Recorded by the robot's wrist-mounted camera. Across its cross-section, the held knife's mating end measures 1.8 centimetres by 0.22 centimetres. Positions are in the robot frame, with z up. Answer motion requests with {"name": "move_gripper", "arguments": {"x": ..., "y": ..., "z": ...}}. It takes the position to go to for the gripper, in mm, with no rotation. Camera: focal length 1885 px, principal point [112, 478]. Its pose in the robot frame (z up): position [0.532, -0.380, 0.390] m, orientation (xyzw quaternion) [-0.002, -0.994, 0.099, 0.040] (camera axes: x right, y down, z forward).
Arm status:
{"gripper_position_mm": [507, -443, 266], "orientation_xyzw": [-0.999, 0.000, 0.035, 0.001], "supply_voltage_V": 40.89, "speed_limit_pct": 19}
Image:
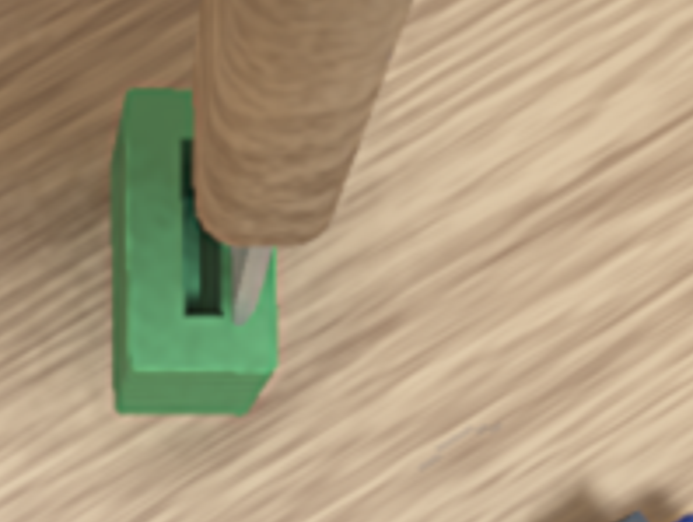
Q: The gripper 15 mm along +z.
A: {"name": "move_gripper", "arguments": {"x": 507, "y": -443, "z": 281}}
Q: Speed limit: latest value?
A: 19%
